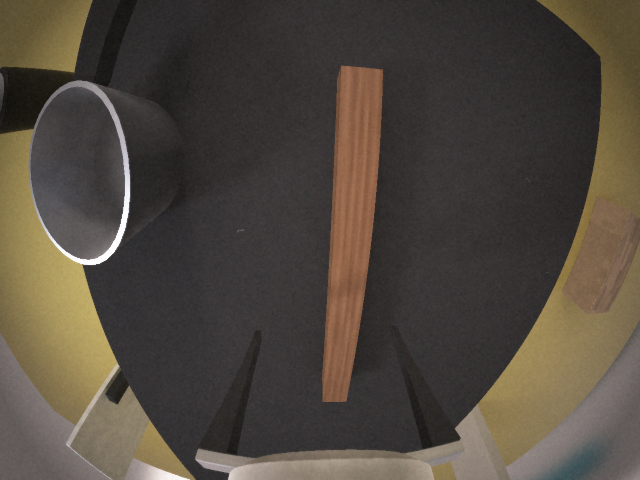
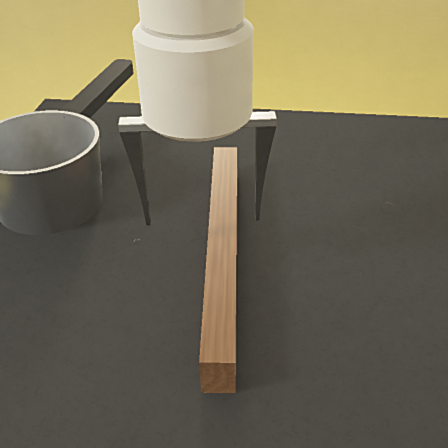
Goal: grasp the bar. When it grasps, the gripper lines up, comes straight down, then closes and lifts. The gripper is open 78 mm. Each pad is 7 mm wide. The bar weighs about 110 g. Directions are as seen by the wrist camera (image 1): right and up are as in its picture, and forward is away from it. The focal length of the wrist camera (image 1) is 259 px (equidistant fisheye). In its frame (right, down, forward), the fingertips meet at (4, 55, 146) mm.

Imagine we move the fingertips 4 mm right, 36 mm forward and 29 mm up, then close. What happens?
It's held firmly, and lifts cleanly.

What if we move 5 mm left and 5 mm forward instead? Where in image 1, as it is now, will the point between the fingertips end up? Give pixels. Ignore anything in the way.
(317, 330)

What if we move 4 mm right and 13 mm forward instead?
(331, 326)
